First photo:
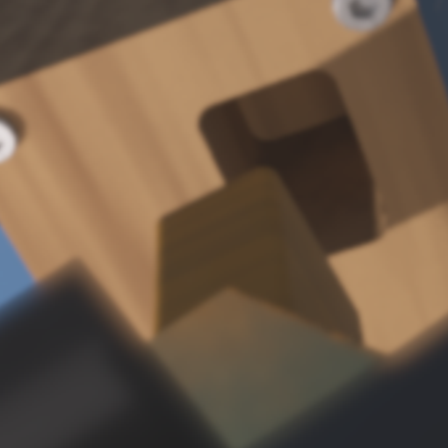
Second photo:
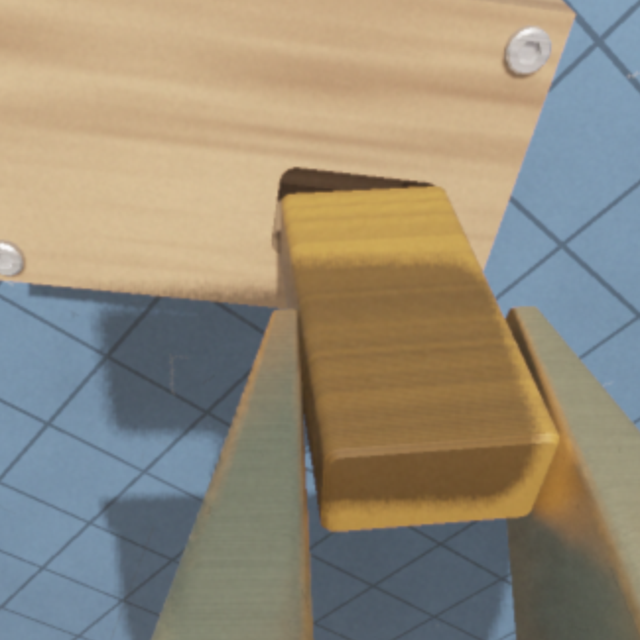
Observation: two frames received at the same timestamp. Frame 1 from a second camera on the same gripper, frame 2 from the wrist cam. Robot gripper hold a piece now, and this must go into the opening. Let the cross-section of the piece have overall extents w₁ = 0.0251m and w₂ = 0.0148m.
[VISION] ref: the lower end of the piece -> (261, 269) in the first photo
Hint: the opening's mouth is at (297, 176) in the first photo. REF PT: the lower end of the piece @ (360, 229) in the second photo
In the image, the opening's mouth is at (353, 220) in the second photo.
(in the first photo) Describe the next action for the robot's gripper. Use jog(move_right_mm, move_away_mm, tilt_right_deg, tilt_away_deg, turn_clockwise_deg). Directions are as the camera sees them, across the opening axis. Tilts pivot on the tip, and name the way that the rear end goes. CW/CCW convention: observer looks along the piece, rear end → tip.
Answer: jog(5.2, -2.4, -2, 6, 8)

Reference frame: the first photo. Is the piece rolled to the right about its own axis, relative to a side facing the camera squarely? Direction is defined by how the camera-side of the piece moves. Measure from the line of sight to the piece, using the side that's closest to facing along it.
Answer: No
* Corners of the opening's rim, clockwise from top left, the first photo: (189, 111), (328, 61), (394, 236), (266, 276)
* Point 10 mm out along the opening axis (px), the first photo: (303, 231)
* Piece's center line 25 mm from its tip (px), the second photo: (391, 335)
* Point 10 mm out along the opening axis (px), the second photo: (358, 250)
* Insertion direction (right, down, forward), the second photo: [-0.01, -0.67, 0.75]
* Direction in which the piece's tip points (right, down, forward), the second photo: [-0.09, -0.71, 0.70]
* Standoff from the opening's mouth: 13.0 mm
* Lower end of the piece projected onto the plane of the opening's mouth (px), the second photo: (354, 190)
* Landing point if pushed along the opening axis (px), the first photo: (256, 197)
